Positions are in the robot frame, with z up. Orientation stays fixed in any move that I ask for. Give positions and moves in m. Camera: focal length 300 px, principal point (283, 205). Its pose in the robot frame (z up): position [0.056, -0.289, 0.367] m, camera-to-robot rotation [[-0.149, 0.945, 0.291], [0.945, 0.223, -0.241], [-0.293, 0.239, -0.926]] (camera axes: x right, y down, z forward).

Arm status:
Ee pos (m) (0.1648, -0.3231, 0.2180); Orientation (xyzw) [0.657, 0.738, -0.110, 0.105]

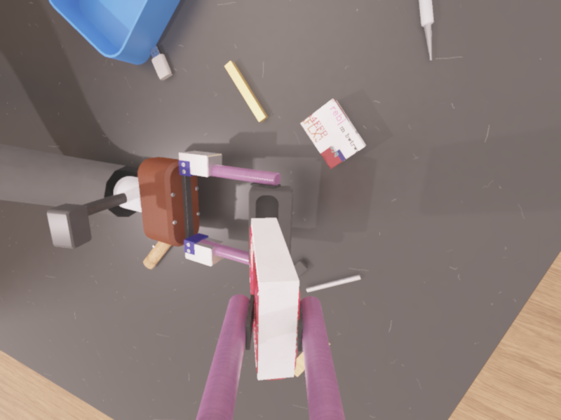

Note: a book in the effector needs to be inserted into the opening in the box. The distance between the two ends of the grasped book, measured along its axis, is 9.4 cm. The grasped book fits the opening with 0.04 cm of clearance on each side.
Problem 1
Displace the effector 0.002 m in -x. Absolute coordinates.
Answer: (0.1628, -0.3231, 0.2180)

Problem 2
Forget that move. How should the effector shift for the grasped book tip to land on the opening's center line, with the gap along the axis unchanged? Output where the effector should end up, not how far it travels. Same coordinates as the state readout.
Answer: (0.1615, -0.3234, 0.2181)
